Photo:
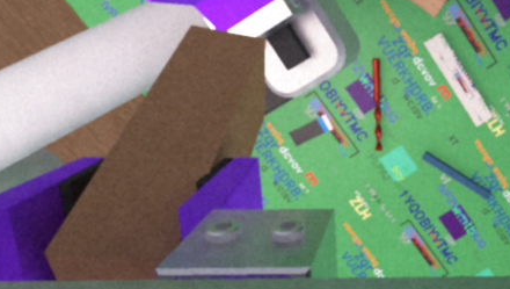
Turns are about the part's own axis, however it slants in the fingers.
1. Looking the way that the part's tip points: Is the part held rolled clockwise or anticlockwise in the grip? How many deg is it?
12 degrees clockwise

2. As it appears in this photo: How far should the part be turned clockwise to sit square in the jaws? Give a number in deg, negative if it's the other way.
-12

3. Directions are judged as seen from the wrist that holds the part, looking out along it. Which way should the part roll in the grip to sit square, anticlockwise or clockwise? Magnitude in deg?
12 degrees anticlockwise

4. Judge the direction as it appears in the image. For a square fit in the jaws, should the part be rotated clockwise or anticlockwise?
Anticlockwise
